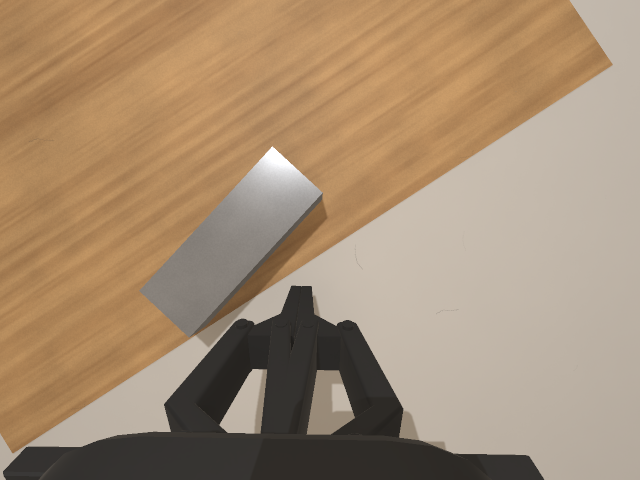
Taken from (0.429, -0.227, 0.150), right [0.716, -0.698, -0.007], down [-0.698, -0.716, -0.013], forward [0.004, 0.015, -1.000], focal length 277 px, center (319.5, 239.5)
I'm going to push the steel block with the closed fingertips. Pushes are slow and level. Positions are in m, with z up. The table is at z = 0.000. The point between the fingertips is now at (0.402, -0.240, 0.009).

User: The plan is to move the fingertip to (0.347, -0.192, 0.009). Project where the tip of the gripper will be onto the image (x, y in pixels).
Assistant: (157, 308)

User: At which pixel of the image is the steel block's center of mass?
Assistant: (237, 241)

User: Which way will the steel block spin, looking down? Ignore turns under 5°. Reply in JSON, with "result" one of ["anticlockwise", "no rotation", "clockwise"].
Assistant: {"result": "clockwise"}
